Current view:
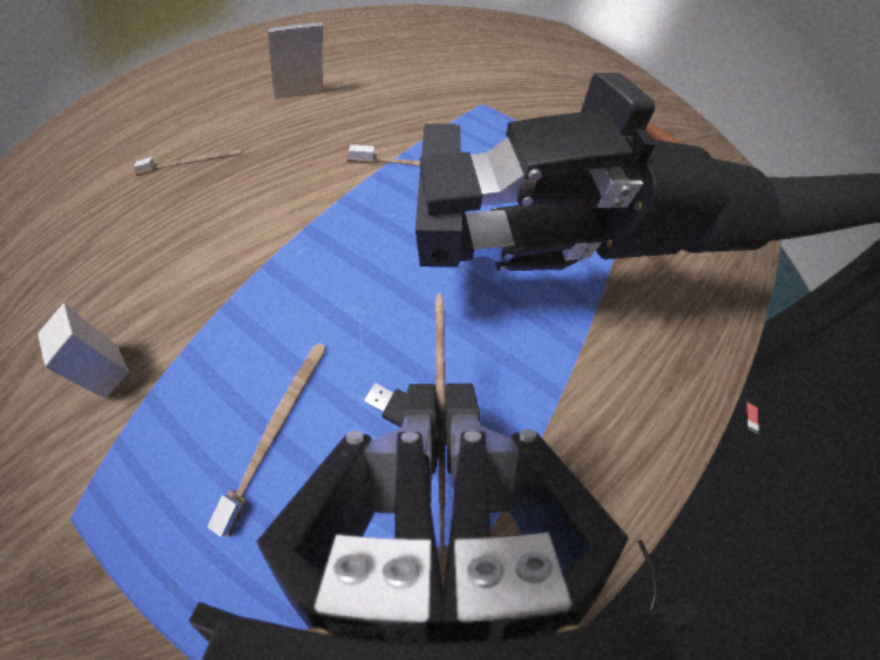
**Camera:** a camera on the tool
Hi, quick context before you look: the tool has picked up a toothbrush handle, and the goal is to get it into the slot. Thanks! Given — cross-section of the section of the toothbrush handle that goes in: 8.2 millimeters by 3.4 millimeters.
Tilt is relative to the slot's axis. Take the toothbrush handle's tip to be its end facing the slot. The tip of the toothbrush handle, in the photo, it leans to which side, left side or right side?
left
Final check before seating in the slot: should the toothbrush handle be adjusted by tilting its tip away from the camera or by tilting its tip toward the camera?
It should be adjusted by tilting its tip 9° away from the camera.
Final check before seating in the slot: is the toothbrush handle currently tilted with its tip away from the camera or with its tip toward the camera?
It is tilted with its tip 9° toward the camera.
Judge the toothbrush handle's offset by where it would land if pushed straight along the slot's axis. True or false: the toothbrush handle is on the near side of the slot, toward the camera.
True
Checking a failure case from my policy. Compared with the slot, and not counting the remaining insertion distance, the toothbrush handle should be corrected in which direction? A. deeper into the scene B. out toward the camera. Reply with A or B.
A
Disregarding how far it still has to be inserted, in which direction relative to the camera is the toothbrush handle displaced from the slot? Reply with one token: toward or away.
toward
